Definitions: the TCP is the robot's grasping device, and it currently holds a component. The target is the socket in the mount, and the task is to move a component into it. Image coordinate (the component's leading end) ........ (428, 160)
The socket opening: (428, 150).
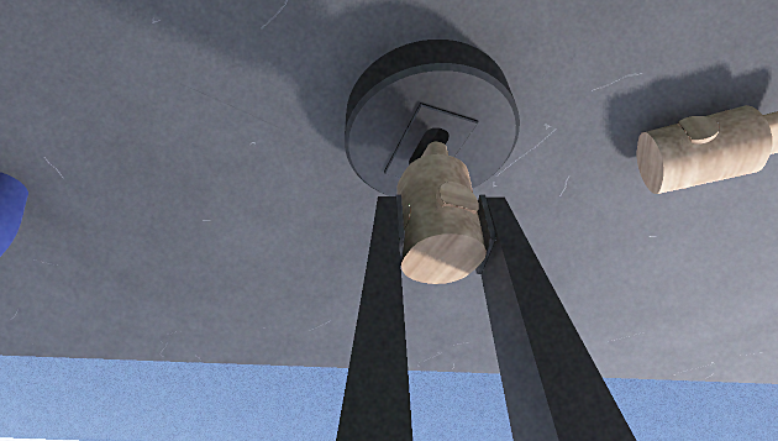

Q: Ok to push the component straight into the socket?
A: Yes. It's lined up and straight, so guide it straight in.
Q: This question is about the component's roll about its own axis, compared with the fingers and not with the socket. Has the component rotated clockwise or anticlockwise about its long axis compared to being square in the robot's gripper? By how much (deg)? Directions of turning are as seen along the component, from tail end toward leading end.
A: Clockwise, 19°
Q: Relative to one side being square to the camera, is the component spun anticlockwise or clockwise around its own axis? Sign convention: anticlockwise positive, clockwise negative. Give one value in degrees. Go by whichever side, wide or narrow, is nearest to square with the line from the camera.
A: -32
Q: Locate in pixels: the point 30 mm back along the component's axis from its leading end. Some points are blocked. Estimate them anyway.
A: (439, 237)
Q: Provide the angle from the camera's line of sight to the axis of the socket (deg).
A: 41°
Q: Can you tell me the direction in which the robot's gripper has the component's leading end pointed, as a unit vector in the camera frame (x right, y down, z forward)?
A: [0.03, -0.77, 0.63]
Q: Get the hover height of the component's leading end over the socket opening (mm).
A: 4.6 mm
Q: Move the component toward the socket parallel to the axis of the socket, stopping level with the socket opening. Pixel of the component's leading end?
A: (427, 150)
